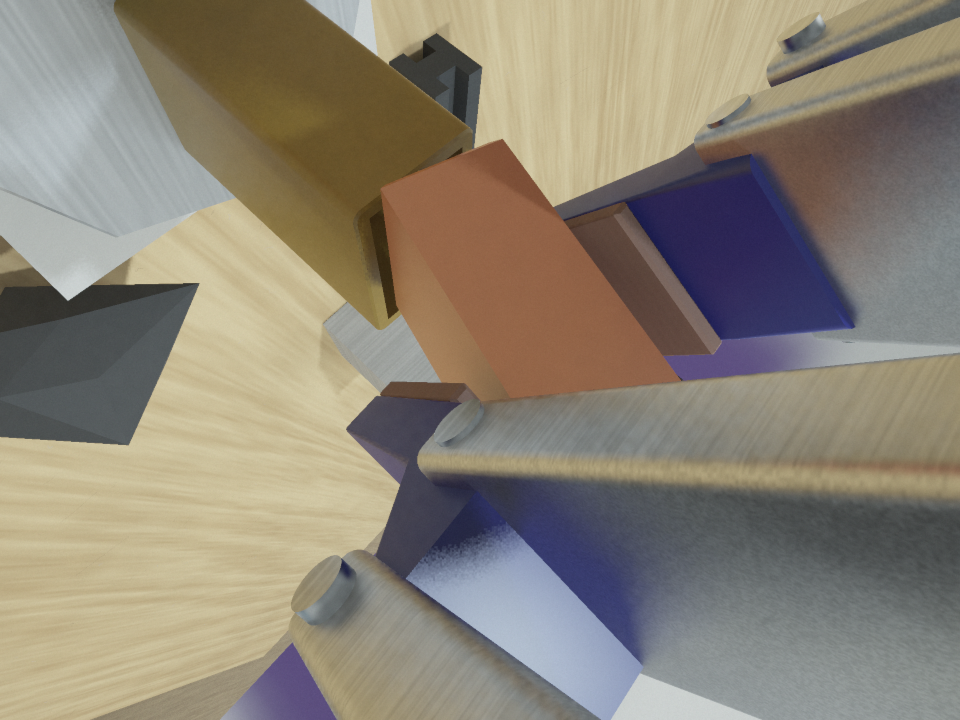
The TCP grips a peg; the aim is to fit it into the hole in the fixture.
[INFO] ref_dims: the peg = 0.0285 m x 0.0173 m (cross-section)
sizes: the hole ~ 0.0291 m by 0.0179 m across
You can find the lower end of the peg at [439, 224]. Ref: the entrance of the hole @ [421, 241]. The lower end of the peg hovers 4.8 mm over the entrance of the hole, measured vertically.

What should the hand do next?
Tilt the peg's tail end 15° toward the top of the picture and 7° further from the camera, pivoting on its tip. Shift the peg 3.6 mm toward the bottom of the picture and 8.9 mm further from the camera. Then guide it straight in.

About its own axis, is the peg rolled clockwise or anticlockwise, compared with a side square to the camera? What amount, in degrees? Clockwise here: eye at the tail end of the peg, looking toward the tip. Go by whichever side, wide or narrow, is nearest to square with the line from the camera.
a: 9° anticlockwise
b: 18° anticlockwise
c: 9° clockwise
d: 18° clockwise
d

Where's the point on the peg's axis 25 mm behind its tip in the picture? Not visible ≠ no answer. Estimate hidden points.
[529, 363]

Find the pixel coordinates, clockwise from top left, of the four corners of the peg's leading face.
[385, 184], [489, 142], [481, 255], [399, 292]

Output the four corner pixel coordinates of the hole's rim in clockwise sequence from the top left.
[369, 218], [462, 146], [461, 258], [388, 319]

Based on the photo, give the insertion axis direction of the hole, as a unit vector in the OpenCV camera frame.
[-0.72, -0.64, 0.27]

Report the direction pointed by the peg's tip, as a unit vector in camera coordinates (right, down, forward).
[-0.49, -0.80, 0.35]

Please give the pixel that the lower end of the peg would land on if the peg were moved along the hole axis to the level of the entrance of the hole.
[416, 205]
